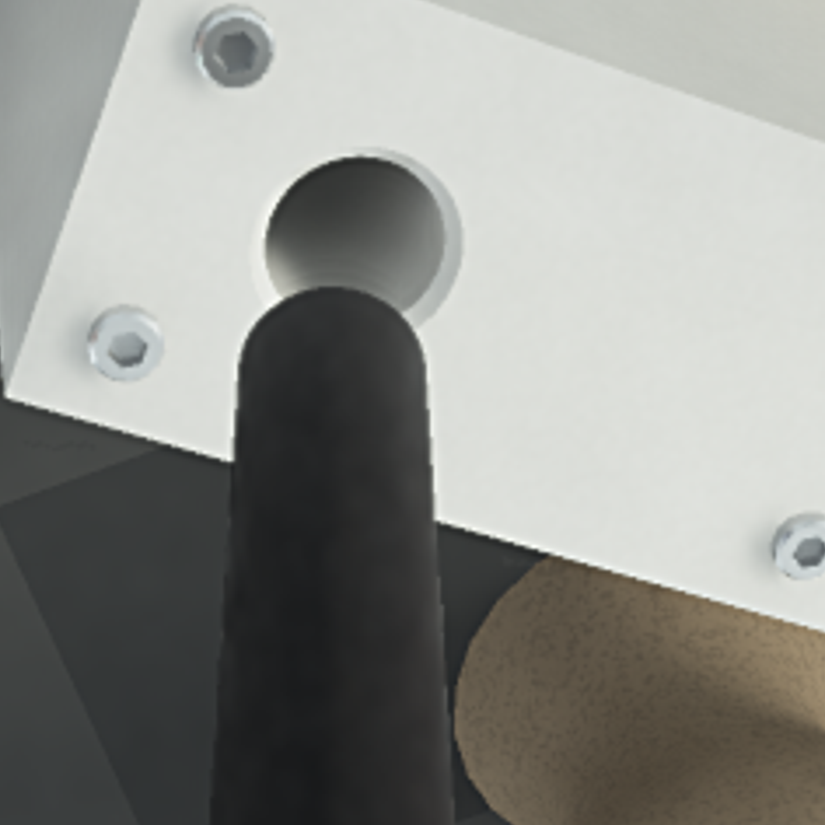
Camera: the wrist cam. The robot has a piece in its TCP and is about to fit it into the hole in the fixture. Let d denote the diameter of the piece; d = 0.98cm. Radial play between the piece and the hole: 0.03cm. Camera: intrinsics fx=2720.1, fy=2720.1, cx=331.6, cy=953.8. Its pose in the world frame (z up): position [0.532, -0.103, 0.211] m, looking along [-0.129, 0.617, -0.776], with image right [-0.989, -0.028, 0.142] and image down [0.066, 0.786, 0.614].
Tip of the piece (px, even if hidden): (332, 367)
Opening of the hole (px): (357, 251)
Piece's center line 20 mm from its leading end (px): (332, 556)
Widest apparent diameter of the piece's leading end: 149 px
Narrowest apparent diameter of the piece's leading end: 137 px
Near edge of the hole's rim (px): (329, 168)
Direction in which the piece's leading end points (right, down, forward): [0.00, -0.61, 0.79]
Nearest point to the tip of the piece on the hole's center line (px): (400, 371)
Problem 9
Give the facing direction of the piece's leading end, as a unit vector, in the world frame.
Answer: [-0.14, 0.01, -0.99]
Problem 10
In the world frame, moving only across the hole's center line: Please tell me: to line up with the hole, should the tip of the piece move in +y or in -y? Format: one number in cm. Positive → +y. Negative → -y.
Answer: 0.0
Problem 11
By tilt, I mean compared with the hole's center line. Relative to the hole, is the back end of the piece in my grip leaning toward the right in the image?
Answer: No
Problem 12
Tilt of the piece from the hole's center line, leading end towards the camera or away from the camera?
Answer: Away
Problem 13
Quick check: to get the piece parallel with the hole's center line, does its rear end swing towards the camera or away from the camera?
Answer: Away
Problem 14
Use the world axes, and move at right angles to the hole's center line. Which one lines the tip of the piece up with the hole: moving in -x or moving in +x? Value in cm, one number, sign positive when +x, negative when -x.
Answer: -0.4
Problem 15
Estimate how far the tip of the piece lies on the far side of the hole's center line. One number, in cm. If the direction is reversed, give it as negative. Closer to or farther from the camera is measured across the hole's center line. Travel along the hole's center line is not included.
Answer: -0.2
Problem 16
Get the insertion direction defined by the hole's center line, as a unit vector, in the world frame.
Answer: [0.00, 0.00, -1.00]
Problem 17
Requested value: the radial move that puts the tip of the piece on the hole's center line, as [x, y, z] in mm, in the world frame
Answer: [-3.7, 0.4, 0.0]
